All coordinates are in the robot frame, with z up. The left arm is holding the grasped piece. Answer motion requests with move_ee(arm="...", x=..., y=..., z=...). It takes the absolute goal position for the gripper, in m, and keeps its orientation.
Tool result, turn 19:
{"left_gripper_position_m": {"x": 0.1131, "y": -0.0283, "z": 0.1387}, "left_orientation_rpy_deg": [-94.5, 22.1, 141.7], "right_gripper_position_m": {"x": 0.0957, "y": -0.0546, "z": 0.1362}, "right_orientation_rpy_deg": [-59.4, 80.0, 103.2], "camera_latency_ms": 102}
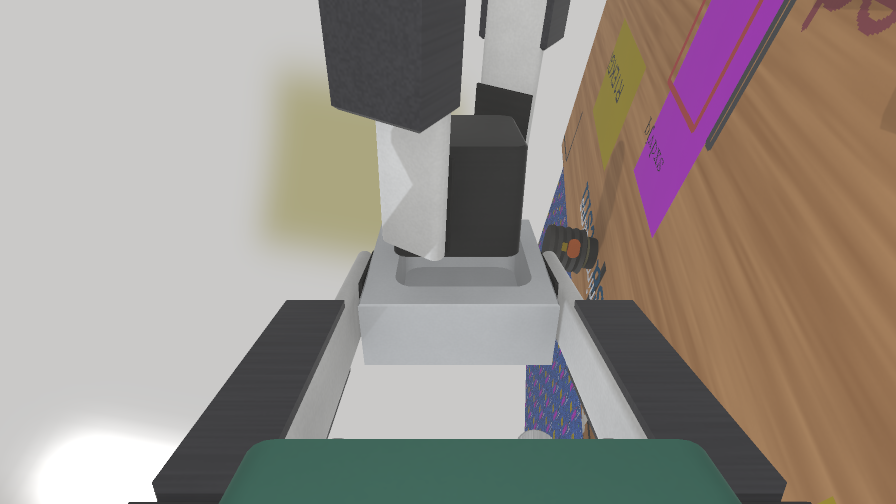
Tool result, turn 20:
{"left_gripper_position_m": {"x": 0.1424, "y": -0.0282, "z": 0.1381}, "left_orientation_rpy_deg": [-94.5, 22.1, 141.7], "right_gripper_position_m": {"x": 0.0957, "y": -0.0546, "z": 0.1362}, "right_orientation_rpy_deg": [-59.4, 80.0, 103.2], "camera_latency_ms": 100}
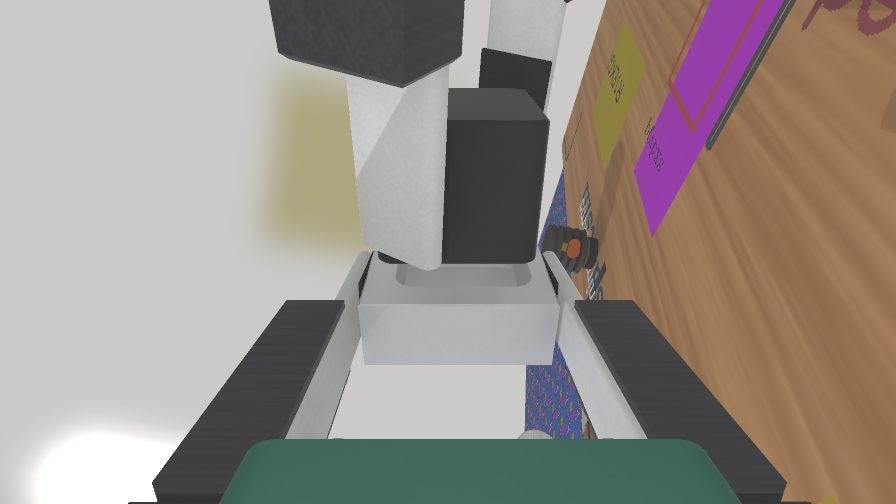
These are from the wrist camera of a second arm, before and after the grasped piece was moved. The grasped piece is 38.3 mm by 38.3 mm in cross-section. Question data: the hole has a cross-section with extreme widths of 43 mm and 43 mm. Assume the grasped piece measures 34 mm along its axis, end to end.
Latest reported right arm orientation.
[-59.4, 80.0, 103.2]

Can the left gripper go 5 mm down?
move_ee(arm="left", x=0.1424, y=-0.0282, z=0.1331)

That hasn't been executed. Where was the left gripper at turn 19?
{"x": 0.1131, "y": -0.0283, "z": 0.1387}
